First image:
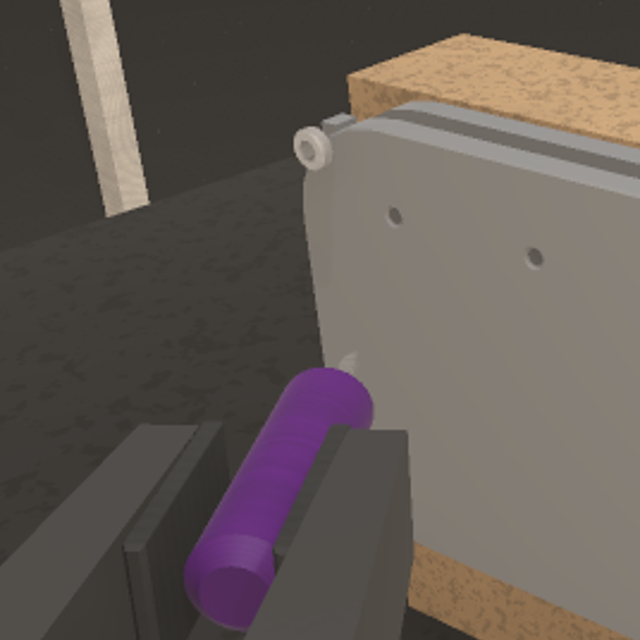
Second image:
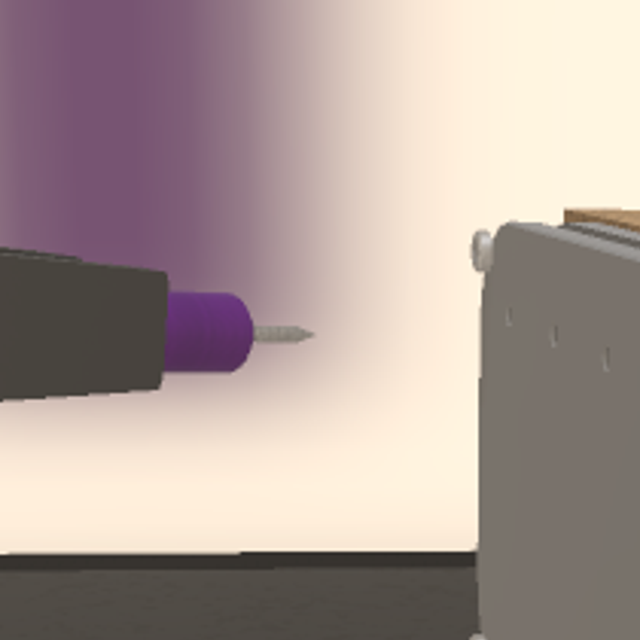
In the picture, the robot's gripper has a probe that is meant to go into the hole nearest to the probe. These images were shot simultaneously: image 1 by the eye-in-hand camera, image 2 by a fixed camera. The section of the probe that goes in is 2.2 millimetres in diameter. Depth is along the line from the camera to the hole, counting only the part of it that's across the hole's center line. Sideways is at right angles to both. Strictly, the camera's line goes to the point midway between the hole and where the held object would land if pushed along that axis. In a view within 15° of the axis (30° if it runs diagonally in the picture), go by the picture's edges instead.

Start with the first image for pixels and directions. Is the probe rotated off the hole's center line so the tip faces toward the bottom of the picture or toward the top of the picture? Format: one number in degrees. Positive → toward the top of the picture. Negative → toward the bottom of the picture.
15
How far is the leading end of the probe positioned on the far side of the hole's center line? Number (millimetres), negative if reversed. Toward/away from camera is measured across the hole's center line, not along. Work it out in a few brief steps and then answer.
The first image: tip at [355, 352], hole at [533, 258]
The second image: tip at [314, 334], hole at [553, 334]
Let g be the gap along the axis, d the offset away from the first image's camera, and s the offset downward in the first image
s ≈ -1.1 mm
In the first image it looks 24.7 mm out along the axis: 0.71 g + 0.7 d = 24.7
In the second image it looks 32.4 mm out along the axis: 0.97 g + 0.22 d - 0.13 s = 32.4
Solving: g = 32.8 mm, d = 2.0 mm
=> 2.0
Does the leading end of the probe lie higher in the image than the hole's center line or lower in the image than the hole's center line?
Higher
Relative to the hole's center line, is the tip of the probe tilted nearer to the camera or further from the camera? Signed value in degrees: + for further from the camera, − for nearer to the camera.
30
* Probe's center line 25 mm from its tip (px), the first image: [307, 451]
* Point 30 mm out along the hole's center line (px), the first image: [384, 345]
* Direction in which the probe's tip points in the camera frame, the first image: [-0.01, -0.40, 0.92]
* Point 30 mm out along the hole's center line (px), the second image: [338, 335]
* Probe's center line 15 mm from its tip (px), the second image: [227, 333]
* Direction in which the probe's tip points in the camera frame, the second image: [0.63, -0.08, 0.77]
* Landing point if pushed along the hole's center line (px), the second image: [549, 333]
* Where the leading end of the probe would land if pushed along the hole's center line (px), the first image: [522, 255]
